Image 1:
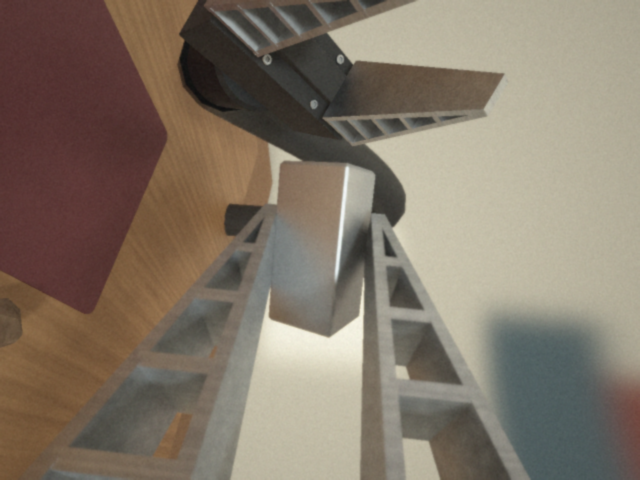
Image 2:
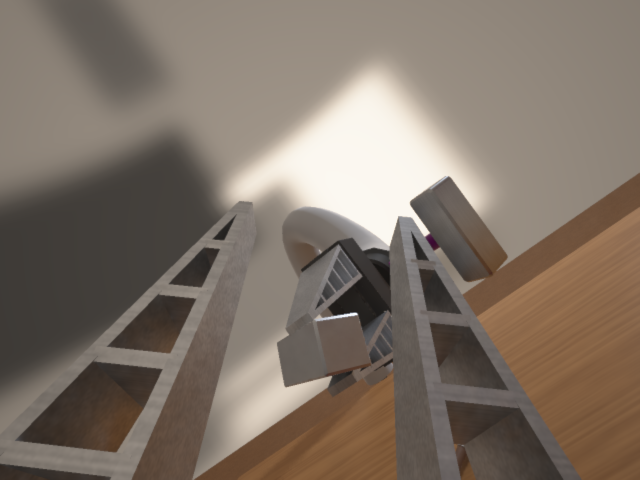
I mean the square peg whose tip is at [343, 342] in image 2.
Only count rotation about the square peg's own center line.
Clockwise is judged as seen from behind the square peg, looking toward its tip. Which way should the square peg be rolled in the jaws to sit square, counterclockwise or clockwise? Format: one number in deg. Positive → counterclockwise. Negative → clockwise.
-26
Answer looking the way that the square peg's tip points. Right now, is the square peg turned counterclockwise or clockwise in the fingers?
Counterclockwise
